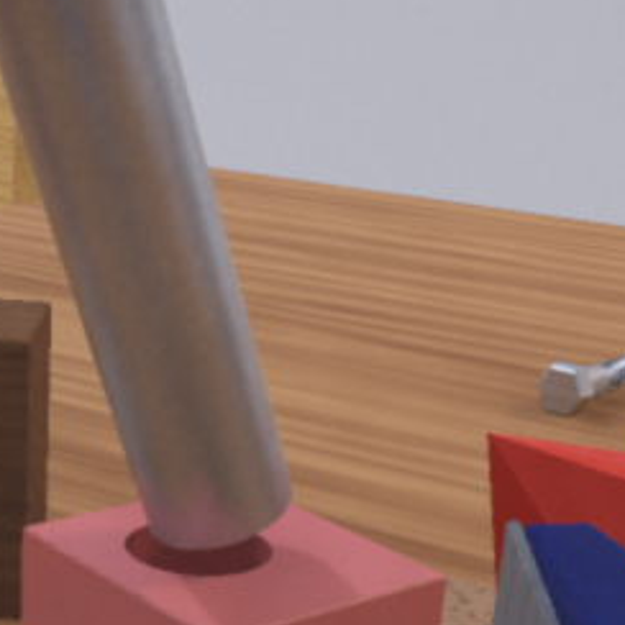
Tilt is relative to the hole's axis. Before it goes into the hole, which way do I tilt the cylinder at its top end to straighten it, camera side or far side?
Far side
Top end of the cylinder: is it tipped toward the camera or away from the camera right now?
toward
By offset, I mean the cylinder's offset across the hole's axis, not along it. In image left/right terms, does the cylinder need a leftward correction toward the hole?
Yes
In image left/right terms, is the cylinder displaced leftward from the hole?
No
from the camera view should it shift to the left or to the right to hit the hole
to the left
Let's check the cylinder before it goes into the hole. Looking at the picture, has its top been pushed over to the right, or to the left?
Left
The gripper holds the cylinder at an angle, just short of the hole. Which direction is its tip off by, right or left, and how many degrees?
Right, 17 degrees
